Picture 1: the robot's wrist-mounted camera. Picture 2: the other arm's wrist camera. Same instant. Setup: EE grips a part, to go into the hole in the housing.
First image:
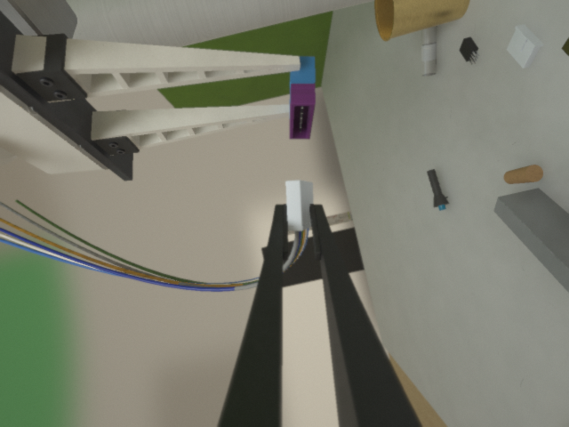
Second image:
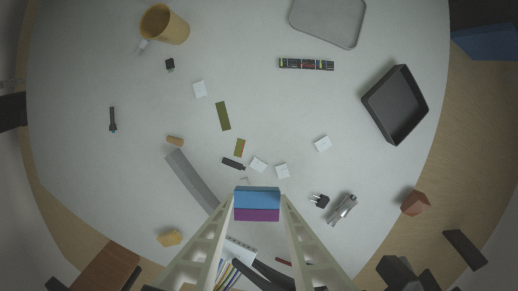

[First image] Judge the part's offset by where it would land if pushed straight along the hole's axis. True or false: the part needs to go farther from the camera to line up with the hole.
False
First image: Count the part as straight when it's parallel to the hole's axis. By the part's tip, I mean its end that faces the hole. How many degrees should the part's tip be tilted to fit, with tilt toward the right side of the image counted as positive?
2°
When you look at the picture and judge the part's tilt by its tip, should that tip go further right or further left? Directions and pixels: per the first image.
The tip should go further right.
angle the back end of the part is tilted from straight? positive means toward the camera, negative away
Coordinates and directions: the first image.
-18°
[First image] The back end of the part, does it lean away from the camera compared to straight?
Yes
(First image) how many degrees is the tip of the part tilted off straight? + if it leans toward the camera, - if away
+18°
